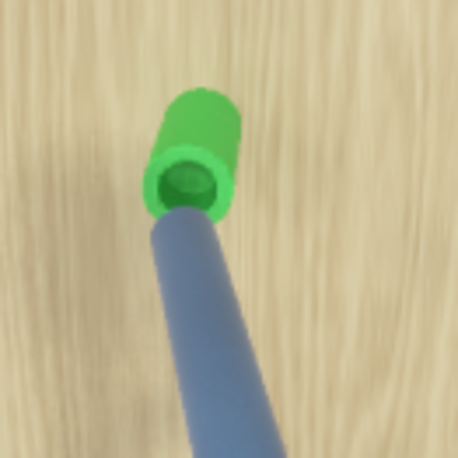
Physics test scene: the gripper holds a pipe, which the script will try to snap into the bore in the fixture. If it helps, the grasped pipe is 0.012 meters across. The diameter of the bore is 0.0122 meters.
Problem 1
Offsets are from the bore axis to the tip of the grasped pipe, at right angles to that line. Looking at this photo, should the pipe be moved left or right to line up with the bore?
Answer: It should be moved left.
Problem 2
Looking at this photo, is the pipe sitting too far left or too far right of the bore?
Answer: It's sitting too far right.
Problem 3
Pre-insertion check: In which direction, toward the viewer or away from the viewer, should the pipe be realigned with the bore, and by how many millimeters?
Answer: Away from the viewer, 2 mm
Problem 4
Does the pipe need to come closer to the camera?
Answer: No.
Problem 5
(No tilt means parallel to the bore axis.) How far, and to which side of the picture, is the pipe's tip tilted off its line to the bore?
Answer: 11° to the left
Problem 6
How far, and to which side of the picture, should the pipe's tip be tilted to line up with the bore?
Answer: 11° to the right
